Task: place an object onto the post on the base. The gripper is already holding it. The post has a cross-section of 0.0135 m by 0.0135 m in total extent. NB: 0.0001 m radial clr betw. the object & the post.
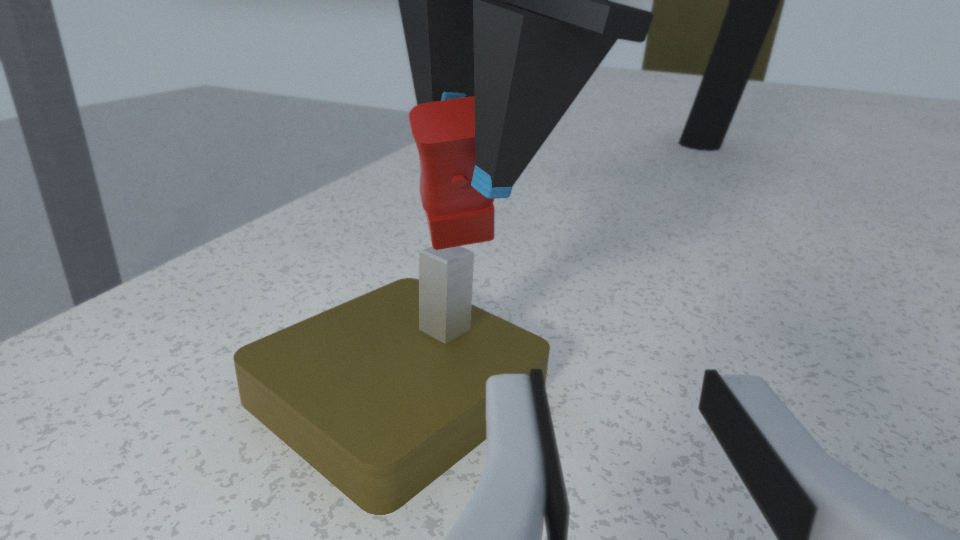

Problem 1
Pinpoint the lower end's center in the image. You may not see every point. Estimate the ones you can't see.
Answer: (458, 221)

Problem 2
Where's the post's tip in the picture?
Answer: (446, 250)

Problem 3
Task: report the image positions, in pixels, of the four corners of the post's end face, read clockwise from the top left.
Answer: (422, 250), (446, 240), (470, 250), (447, 260)

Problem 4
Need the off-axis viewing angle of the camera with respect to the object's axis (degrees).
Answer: 40

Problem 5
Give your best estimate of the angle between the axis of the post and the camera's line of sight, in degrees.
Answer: 65

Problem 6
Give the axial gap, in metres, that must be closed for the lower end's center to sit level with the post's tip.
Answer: 0.0116 m

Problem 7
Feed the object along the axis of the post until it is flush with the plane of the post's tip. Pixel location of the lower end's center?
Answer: (457, 253)

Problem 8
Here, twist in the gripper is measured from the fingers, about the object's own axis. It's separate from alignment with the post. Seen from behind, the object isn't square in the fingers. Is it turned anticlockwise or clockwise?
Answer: clockwise

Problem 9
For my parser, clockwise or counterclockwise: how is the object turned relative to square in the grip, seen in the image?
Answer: clockwise

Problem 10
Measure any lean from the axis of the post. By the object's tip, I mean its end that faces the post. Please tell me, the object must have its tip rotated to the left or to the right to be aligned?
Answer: To the left.

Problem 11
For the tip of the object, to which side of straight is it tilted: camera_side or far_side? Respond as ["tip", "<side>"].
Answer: ["tip", "far_side"]

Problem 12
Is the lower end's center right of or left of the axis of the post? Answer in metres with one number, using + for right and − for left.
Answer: 0.0037

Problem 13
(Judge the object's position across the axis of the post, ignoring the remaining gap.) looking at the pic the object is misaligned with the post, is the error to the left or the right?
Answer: to the right

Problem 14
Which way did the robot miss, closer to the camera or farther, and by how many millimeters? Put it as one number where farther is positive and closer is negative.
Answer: -2.1 mm

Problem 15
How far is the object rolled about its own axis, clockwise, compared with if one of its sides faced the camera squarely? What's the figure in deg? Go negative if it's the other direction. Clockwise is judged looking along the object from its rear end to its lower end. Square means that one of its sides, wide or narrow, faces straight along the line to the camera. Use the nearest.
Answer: -7

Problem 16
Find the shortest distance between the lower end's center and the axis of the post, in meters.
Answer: 0.0042
